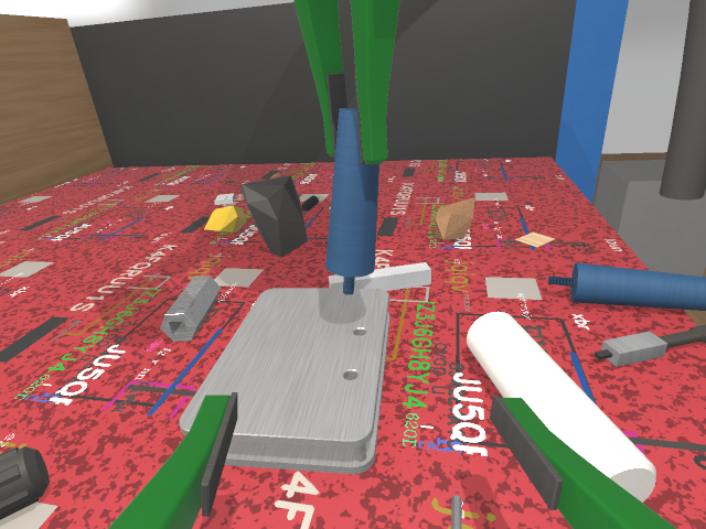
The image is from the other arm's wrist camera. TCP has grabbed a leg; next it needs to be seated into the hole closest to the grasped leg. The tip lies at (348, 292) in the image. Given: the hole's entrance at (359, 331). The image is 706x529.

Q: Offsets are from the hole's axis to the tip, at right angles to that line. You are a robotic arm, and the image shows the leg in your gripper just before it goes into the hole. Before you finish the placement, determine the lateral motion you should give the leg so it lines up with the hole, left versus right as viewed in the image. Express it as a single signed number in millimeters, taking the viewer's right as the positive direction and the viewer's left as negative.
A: +4.4 mm
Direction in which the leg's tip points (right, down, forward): [-0.07, 0.92, 0.40]
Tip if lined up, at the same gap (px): (357, 297)
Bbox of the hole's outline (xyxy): [353, 327, 366, 335]
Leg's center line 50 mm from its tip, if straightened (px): (340, 201)
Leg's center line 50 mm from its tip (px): (354, 200)
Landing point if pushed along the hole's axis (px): (351, 326)
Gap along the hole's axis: 21.1 mm
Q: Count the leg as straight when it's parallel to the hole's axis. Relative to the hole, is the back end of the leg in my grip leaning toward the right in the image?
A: Yes
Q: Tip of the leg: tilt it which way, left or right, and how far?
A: 8° to the right
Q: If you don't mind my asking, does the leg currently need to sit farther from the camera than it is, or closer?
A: closer
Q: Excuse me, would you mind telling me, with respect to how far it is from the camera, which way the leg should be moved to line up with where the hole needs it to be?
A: Nearer the camera
